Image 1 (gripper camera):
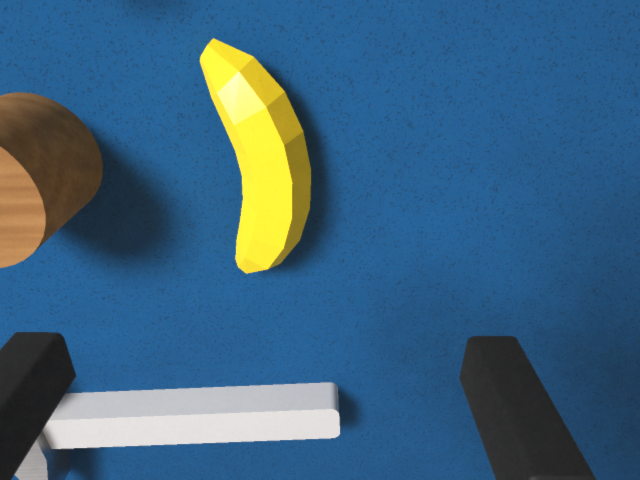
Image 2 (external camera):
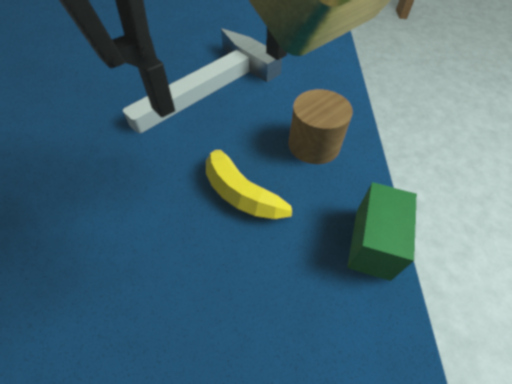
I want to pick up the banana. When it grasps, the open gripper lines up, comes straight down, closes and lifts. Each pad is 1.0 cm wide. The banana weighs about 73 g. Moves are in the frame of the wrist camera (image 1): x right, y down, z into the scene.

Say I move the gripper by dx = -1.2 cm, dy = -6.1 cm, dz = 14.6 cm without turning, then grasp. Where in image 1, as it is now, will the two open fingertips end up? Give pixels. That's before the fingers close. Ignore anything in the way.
(198, 168) and (353, 170)

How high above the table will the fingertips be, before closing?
0.6 cm

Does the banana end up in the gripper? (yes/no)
yes

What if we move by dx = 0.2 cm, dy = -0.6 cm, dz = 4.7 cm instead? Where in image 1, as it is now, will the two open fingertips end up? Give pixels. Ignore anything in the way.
(158, 296) and (420, 298)
